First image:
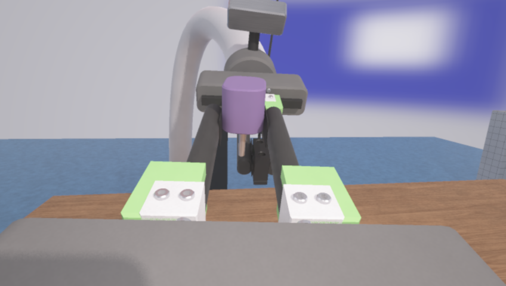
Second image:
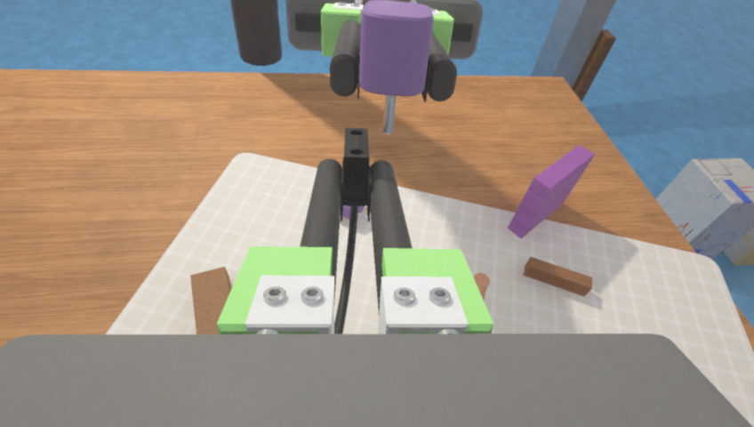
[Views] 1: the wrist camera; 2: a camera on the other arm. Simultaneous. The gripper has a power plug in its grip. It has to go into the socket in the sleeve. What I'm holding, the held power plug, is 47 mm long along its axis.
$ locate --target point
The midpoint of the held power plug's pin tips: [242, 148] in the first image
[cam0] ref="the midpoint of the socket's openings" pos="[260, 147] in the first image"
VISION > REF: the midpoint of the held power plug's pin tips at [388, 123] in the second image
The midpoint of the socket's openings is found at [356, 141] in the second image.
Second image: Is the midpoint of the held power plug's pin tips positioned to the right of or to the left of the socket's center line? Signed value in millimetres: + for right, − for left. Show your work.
Tip at [388, 123], socket at [356, 141]
Gap along the axis ≈ 4.5 mm
Pushed straight in, it lands at [387, 132]
Its miss has a component of 30.5 px right
Scale that way ≈ 2.25 px/mm
Offset = 30.5 / 2.25 = 13.6 mm
So: 13.6
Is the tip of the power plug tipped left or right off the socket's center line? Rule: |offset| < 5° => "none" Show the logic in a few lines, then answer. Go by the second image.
Tip at [388, 123]
30 mm back along its center line: [394, 53]
If it were straight, that would be at [393, 53]
The difference has a component of 0.6 px right
At about 2.46 px/mm, that's 0.6 / 2.46 = 0.2 mm
Its tail end leans asin(0.2 / 30) = 0° that way
So: none
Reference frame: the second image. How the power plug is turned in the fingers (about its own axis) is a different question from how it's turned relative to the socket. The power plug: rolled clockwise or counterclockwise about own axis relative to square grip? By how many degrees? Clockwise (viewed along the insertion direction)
clockwise, 4°
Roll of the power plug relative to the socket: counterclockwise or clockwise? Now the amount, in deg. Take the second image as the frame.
clockwise, 6°
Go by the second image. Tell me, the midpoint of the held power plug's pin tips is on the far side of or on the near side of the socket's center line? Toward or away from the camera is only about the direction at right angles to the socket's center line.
far side
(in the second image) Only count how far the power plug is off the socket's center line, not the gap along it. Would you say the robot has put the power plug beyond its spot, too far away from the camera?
Yes
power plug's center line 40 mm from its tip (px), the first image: [244, 92]
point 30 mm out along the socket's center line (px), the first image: [264, 109]
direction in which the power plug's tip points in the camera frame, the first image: [-0.05, 0.89, 0.45]
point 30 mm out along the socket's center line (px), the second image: [358, 70]
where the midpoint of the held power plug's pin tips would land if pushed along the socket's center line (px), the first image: [242, 154]
